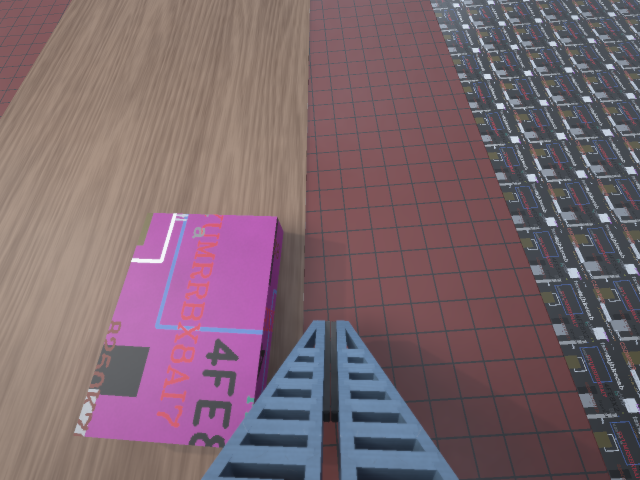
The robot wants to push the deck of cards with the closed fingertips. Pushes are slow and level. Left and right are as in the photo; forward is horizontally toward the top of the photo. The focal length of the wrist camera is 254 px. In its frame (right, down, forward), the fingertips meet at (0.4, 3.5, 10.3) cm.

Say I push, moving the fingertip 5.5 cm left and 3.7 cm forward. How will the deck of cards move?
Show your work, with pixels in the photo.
The push goes from (330, 325) to (212, 242).
In the photo, it goes mostly left.
The center of mass is at (199, 313). Projected to the push's height, it's at (195, 312).
The push's line passes above the center of mass.
Pushing left, above the center of mass, turns it counterclockwise.
Answer: It slides, and turns counterclockwise by about 35° (seen from above).
